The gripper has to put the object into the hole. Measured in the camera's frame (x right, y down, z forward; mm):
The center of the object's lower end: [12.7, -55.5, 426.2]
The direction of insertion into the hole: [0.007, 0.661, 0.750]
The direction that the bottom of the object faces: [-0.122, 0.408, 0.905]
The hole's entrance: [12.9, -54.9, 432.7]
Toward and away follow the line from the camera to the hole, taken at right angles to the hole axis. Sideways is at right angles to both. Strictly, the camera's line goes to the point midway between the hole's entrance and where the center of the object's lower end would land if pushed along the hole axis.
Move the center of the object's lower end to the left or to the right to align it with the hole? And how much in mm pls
0.0 mm

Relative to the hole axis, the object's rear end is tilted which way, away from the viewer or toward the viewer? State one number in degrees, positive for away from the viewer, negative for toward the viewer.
-17

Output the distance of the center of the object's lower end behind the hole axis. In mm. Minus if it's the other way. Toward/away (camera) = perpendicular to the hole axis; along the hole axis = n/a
-3.8

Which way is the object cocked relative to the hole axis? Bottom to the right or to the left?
left
